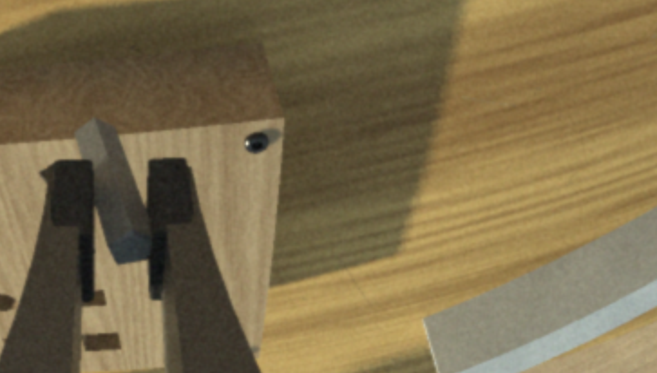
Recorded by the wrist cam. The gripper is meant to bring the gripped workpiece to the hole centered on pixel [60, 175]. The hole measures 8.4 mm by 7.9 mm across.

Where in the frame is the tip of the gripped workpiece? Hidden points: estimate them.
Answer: [94, 133]
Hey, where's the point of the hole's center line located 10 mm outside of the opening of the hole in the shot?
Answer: [58, 213]
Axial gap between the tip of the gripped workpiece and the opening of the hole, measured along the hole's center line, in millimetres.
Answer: 2 mm
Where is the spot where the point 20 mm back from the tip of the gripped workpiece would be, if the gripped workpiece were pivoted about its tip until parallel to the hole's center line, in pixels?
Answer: [93, 215]
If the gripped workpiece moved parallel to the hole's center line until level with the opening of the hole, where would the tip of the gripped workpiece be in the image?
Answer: [94, 125]
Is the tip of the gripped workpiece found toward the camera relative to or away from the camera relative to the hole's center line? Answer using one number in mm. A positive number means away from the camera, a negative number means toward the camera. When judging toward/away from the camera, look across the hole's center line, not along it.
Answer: -15
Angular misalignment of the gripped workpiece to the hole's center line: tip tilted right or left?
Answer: Left
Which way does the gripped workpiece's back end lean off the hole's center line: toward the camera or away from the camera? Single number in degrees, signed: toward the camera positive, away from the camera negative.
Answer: 9
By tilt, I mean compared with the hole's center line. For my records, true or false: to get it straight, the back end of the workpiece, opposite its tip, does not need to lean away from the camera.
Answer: False
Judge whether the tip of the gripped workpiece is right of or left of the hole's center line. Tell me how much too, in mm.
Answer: 6 mm right
